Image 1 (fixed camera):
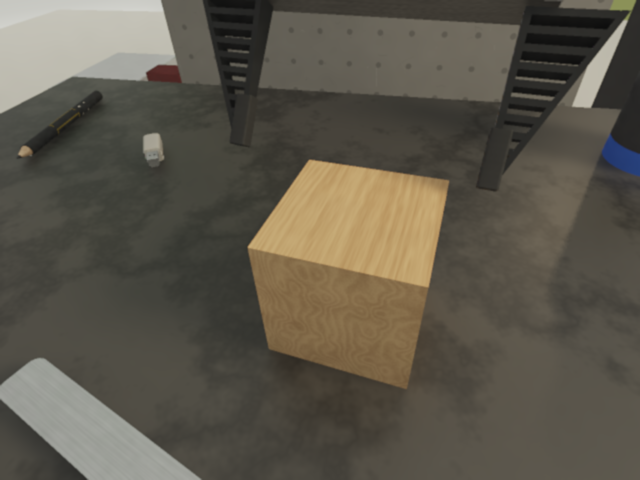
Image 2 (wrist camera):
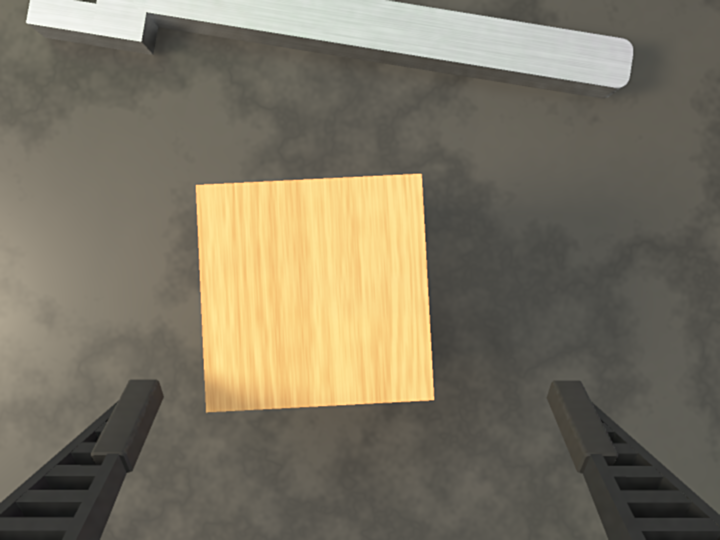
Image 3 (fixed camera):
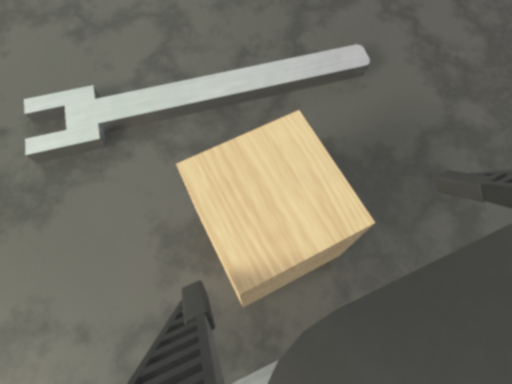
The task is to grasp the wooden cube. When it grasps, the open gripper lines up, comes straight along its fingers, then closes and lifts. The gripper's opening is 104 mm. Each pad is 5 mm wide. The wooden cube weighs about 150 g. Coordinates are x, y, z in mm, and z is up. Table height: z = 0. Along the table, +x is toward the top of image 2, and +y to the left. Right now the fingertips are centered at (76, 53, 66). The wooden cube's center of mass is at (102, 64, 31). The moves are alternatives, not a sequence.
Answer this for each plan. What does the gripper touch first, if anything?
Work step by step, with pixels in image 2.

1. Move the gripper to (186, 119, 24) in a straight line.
Path of the gripper's tip: (355, 388) to (173, 56)
Height above the table: 66 mm to 24 mm
After 67 mm, a finger hits the wooden cube at (424, 243).
Answer: The wooden cube

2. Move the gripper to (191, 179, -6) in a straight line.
Path of the gripper's tip: (355, 388) to (56, 77)
Height above the table: 66 mm to -6 mm
After 46 mm, a finger hits the wooden cube at (429, 331).
Answer: The wooden cube

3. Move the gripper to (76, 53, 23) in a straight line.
Path of the gripper's tip: (355, 388) to (355, 362)
Height above the table: 66 mm to 23 mm
Nothing is in the way.
Answer: Nothing
